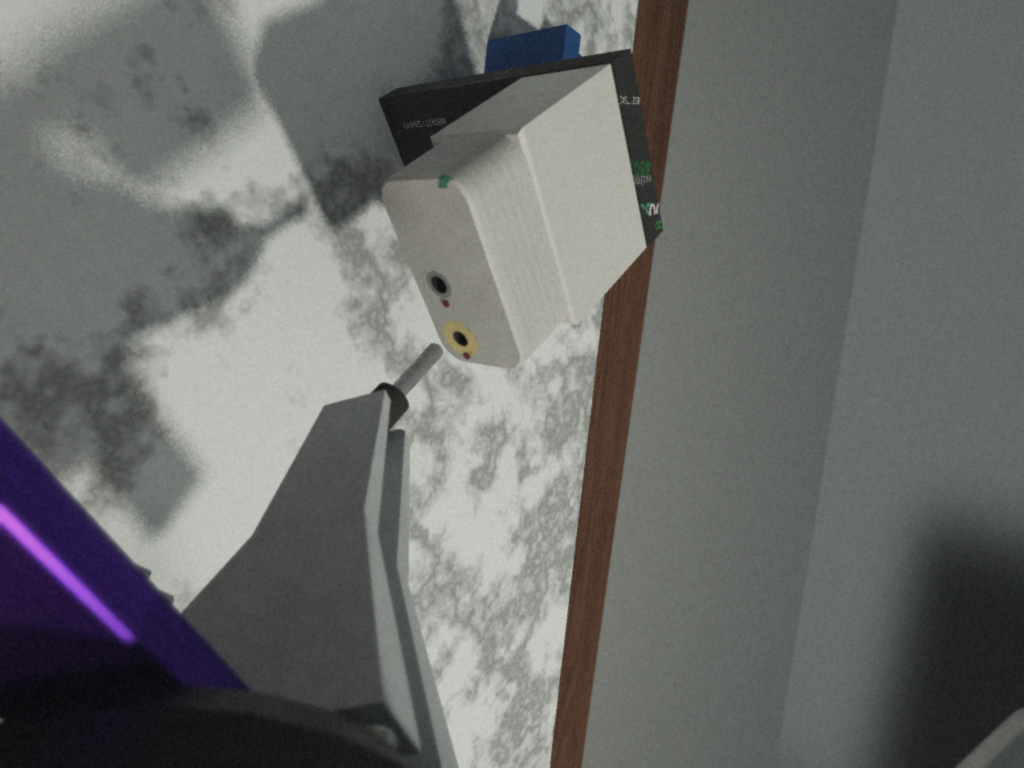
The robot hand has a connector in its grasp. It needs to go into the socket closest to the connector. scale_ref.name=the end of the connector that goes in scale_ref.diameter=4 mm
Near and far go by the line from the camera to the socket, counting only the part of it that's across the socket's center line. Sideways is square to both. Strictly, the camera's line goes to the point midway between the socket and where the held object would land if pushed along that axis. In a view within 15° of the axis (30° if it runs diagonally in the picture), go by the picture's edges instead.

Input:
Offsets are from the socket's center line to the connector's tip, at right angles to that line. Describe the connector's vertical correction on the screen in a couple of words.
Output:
Move it down

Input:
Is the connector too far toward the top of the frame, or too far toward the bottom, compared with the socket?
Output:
Too far toward the top

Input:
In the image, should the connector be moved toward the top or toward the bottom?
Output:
Bottom

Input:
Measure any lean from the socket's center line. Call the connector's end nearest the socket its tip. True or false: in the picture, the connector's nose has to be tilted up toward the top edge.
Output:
False

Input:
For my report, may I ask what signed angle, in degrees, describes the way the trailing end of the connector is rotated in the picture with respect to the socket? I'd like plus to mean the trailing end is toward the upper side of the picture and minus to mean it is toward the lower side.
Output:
-4°

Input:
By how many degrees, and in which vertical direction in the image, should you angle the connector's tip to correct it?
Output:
4° down
